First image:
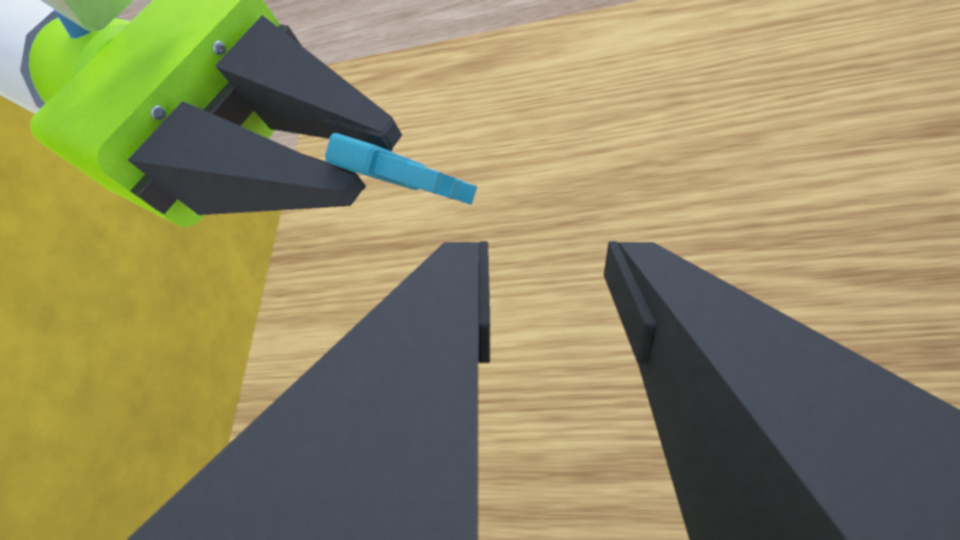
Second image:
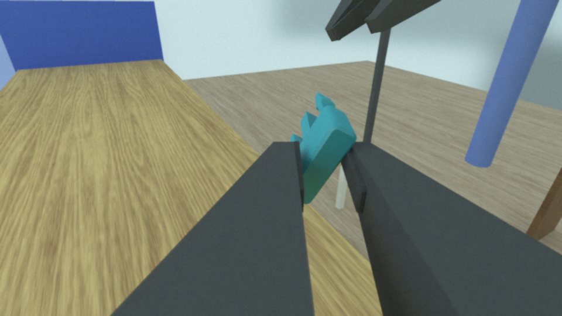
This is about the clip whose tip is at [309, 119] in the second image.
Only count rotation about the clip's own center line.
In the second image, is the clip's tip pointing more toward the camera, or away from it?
Away

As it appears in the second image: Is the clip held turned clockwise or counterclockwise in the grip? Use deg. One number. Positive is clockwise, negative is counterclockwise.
28

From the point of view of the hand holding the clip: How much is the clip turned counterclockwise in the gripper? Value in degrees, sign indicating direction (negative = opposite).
-28

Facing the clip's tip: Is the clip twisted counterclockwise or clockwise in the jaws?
Counterclockwise
